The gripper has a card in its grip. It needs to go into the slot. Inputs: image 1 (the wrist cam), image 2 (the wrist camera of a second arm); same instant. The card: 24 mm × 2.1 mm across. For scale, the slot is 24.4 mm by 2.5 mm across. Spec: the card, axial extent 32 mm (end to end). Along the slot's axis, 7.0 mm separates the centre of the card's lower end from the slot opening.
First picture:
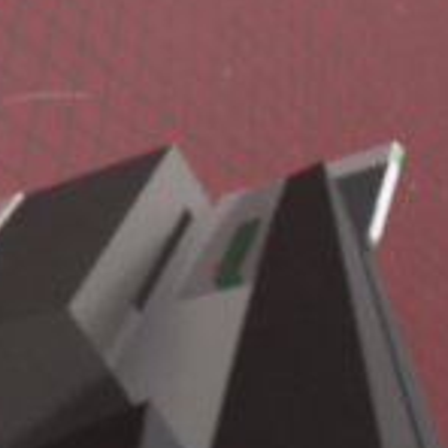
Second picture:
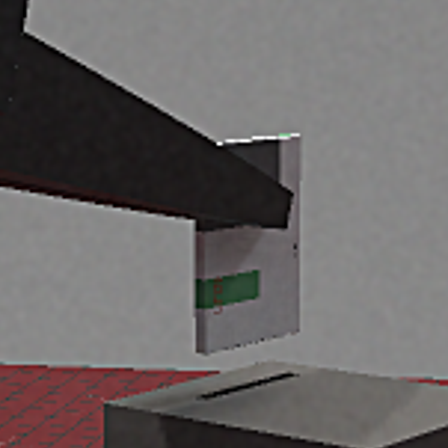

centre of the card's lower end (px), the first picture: (201, 245)
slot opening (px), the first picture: (164, 256)
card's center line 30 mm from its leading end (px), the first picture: (374, 196)
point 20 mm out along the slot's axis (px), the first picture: (272, 226)
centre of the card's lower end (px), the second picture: (248, 342)
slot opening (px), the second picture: (248, 385)
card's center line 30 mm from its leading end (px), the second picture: (248, 152)
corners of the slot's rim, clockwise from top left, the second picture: (193, 397), (288, 372), (300, 374), (205, 399)
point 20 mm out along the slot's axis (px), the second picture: (248, 261)
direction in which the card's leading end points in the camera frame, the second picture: [0.02, 0.97, 0.26]
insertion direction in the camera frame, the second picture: [0.02, 0.97, 0.26]
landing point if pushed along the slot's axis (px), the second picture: (248, 385)
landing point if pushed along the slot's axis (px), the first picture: (165, 256)
